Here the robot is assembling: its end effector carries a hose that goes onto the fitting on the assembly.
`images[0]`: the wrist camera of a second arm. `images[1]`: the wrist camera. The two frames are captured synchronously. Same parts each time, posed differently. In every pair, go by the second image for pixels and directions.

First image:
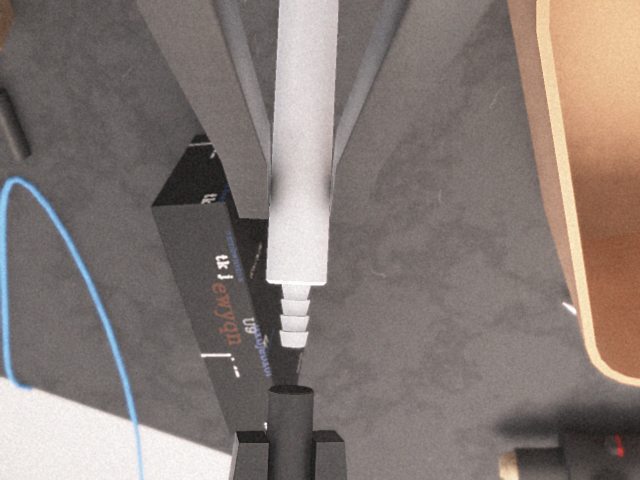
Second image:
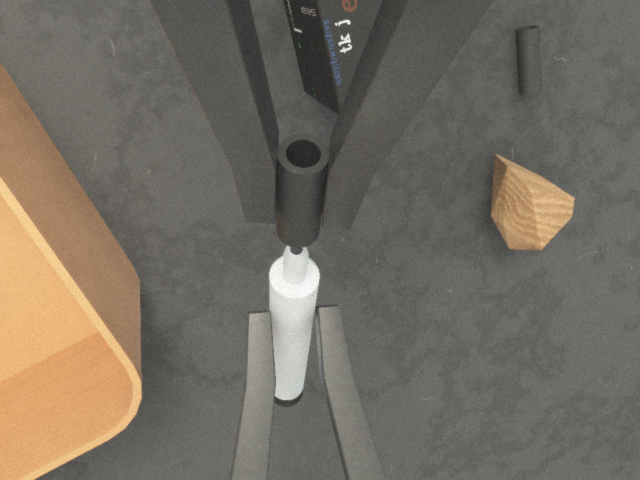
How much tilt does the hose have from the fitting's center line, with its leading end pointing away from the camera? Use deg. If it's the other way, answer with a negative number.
0
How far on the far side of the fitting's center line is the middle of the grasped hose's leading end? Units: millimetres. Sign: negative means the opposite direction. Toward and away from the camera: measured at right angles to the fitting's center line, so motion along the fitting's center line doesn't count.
0.0
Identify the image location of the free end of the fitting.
[296, 249]
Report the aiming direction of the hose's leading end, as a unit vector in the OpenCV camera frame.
[-0.07, 0.50, 0.87]

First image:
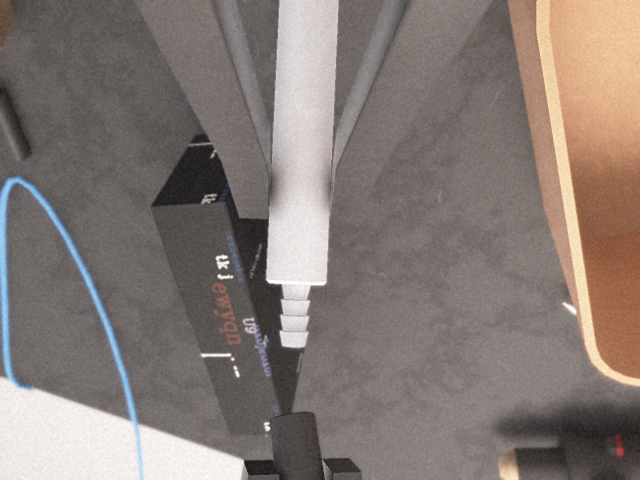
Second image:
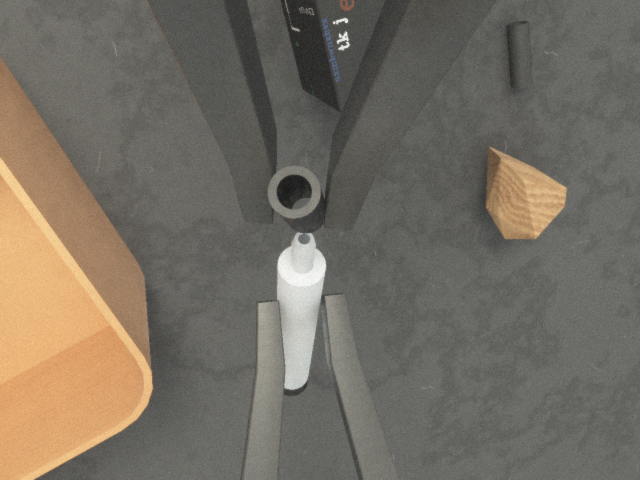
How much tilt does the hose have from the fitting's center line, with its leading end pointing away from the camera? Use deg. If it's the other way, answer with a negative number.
25
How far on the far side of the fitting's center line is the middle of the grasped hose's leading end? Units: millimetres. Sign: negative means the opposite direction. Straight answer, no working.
-1.3
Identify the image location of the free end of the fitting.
[304, 239]
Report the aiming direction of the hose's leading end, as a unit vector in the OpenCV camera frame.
[0.06, 0.09, 0.99]
